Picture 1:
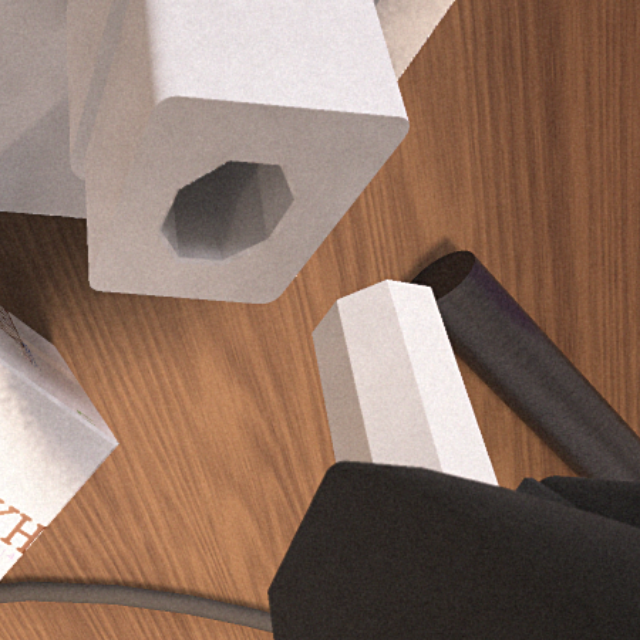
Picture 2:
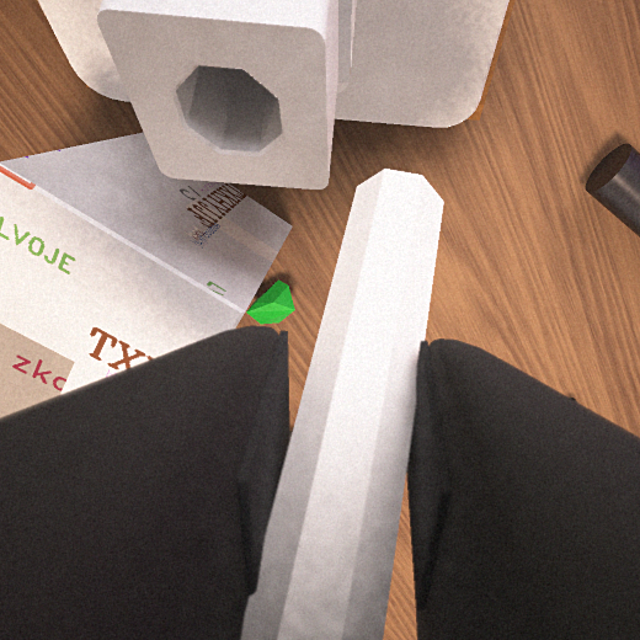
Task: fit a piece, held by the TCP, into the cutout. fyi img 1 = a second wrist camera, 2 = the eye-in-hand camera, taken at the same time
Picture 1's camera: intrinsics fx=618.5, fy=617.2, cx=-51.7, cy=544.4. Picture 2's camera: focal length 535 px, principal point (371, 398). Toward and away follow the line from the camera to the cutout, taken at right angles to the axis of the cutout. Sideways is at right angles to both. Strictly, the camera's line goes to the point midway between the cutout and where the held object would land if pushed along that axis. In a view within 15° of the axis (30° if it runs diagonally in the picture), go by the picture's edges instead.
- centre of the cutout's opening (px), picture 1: (225, 218)
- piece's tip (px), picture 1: (372, 325)
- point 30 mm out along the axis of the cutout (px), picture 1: (257, 446)
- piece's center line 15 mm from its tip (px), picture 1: (395, 412)
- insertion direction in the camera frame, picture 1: [0.05, -0.94, 0.34]
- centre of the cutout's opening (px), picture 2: (230, 115)
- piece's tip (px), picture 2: (398, 208)
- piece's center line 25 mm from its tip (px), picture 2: (371, 342)
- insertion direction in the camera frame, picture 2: [0.05, -0.94, 0.34]
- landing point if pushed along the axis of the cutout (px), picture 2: (399, 181)
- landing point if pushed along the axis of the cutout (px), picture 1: (365, 294)
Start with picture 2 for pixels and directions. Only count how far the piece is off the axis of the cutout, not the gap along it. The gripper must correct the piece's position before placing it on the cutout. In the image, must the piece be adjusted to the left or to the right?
To the left
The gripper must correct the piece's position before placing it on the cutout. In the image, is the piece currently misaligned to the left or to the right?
To the right
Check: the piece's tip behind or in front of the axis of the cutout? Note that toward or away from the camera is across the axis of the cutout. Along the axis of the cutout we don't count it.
behind
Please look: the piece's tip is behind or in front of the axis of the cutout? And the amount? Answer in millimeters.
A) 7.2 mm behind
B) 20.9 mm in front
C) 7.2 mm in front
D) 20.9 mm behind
A
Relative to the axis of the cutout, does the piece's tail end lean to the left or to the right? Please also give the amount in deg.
8° left
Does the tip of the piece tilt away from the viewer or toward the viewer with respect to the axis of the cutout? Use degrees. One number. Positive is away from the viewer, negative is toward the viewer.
9
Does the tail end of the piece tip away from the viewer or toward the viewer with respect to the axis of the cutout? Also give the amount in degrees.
9° toward
